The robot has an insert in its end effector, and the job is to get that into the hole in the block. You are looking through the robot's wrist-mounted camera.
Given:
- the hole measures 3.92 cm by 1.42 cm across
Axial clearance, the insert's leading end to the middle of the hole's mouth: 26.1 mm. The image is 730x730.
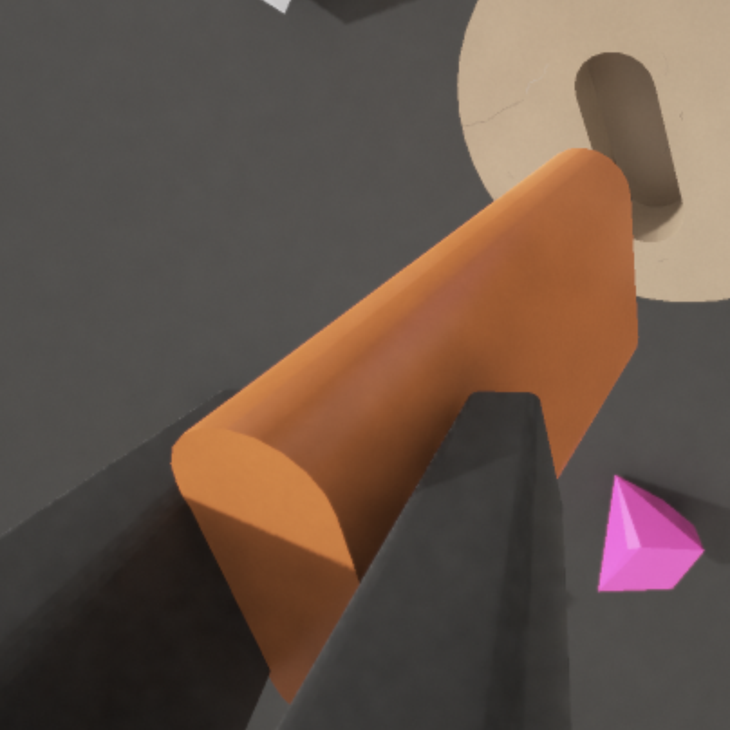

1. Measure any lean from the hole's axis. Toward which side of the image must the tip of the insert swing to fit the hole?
Left
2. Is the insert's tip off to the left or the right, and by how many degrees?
The right, 14.4°
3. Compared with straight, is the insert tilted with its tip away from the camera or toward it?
It's tilted with its tip away from the camera.
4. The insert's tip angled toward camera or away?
away
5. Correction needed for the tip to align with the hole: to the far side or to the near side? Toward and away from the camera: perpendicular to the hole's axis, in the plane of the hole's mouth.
near side
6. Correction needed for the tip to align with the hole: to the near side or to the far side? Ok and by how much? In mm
6.7 mm to the near side
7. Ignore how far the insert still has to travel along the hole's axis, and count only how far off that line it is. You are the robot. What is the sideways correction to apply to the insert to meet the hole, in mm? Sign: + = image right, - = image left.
+1.9 mm
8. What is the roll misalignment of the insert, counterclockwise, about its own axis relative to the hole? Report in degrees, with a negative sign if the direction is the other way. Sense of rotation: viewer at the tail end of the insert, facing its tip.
-9.1
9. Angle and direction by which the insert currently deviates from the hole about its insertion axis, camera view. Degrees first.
9.1° clockwise
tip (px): (593,264)
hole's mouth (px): (632,155)
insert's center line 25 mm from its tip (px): (519,351)
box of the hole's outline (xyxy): [575, 52, 684, 242]
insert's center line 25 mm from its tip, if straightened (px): (563,376)
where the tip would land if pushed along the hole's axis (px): (615,183)
